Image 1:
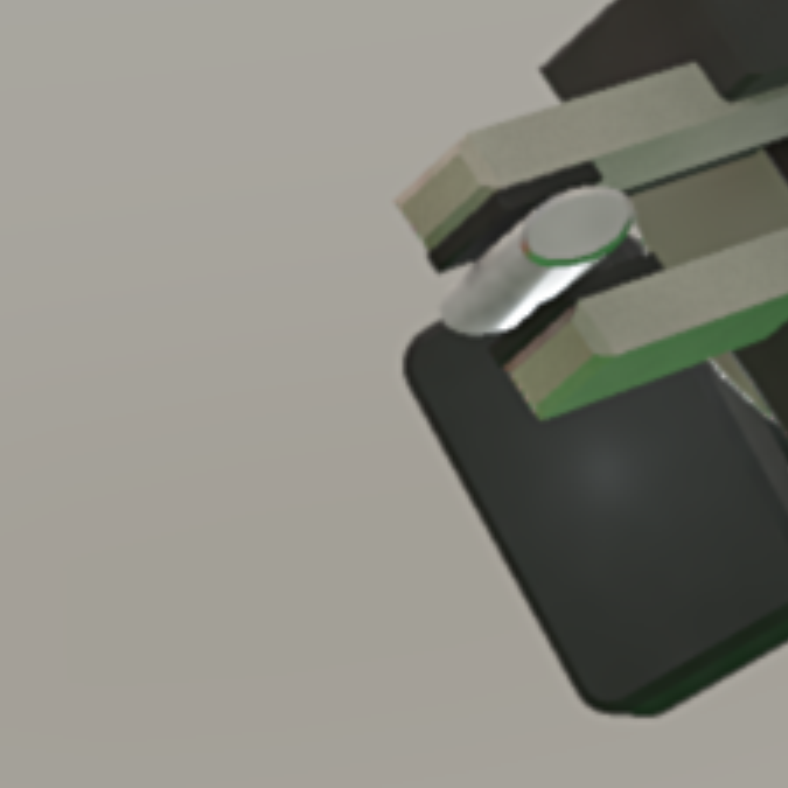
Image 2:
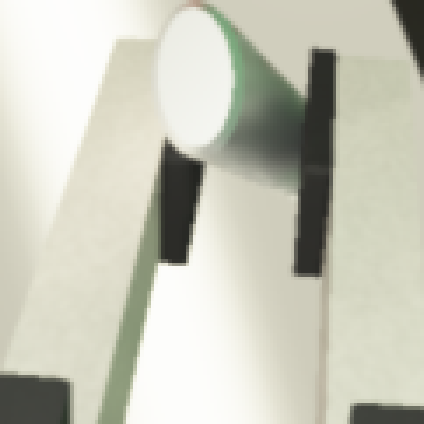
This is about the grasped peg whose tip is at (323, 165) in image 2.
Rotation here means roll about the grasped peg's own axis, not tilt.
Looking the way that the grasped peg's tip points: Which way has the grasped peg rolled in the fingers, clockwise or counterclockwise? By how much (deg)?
10.1° counterclockwise
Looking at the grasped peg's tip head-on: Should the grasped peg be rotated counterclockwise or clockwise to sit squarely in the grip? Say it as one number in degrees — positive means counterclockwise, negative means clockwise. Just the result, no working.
10.1
